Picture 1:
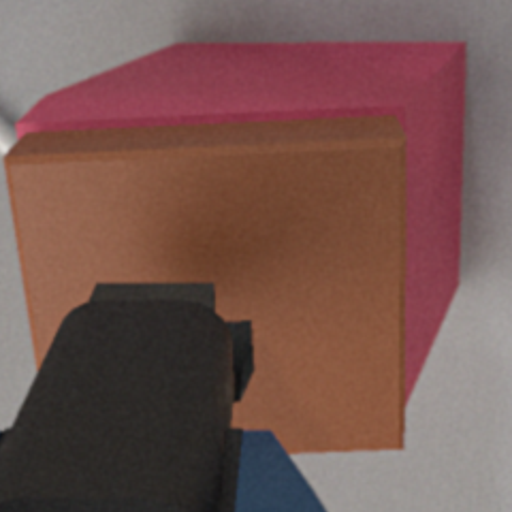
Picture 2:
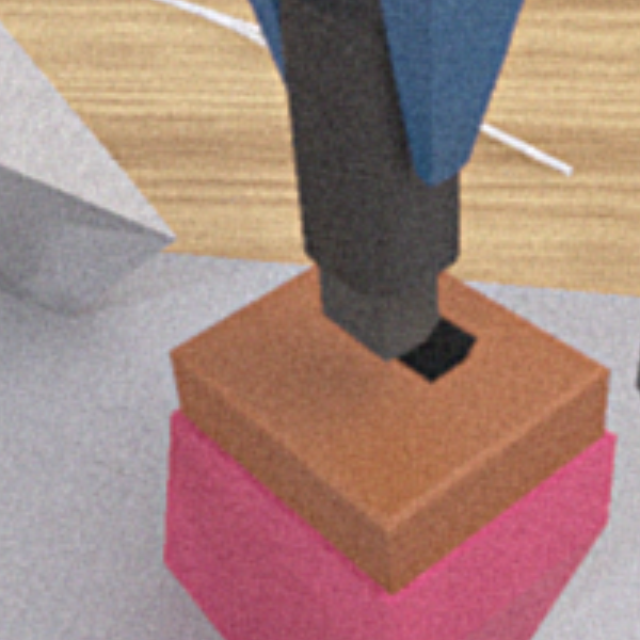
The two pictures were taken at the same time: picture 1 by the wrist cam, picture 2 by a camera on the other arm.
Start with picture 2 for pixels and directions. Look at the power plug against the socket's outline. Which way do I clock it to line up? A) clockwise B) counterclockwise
B

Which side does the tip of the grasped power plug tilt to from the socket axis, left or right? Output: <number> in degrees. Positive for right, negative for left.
0

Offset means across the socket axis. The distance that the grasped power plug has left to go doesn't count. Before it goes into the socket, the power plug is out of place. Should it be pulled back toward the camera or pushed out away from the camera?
Pushed out

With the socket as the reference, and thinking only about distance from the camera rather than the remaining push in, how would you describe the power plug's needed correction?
Further from the camera

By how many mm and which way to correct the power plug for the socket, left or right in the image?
5.6 mm right

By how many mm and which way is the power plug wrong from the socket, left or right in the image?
5.6 mm left
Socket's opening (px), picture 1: (200,363)
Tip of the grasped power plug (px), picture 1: (157,327)
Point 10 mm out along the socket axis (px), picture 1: (195,397)
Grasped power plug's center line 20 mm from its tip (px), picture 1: (138,403)
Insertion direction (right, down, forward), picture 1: [0.00, -0.44, 0.90]
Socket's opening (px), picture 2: (425,341)
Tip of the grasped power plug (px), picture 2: (385,321)
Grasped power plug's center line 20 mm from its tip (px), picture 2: (378,202)
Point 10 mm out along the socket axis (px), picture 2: (424,289)
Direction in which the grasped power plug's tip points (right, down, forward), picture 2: [0.13, 0.77, 0.62]
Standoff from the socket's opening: 12.6 mm
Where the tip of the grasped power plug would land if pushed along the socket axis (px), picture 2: (389,387)
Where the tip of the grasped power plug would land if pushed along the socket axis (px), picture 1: (167,289)

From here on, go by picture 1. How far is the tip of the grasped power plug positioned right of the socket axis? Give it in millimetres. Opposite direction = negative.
-6.1

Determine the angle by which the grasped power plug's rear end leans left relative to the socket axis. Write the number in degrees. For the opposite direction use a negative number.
0
